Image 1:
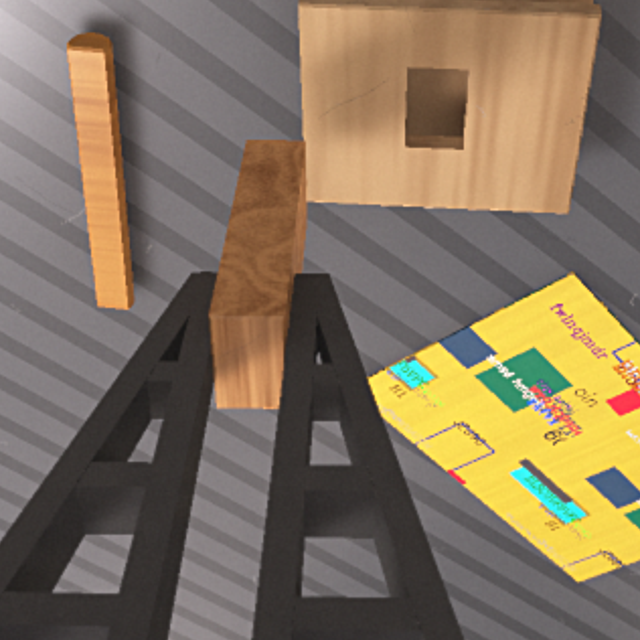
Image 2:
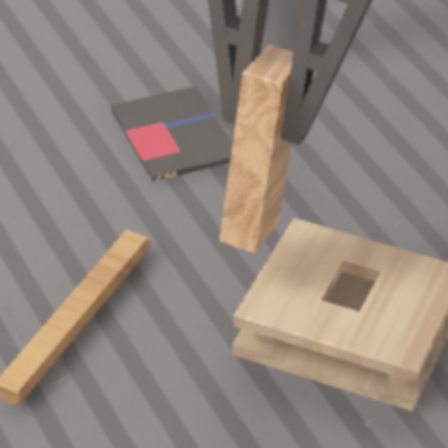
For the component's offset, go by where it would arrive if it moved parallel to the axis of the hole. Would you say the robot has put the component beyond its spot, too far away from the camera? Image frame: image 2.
Yes
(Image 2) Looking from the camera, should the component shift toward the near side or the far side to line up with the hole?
Near side
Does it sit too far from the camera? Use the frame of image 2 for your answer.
Yes.
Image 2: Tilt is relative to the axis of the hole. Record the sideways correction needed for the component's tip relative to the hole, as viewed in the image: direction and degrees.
Right, 5°
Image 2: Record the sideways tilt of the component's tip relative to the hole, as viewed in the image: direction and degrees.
Left, 5°
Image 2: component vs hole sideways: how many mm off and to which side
23.3 mm, left
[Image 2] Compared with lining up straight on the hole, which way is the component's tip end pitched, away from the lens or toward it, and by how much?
Toward the lens, 6°
